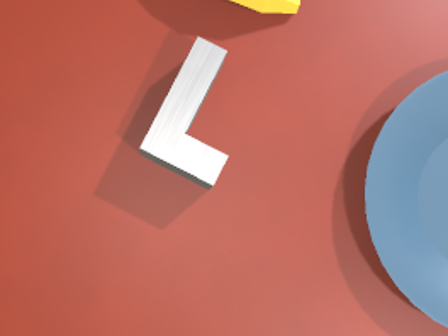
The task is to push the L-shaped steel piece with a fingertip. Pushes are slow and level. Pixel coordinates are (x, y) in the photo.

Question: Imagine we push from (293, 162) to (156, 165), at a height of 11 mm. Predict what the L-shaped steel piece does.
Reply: It slides, and turns clockwise by about 55° (seen from above).

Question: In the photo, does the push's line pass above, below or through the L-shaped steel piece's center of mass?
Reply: Below it

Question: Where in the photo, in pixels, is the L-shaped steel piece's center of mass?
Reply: (186, 120)
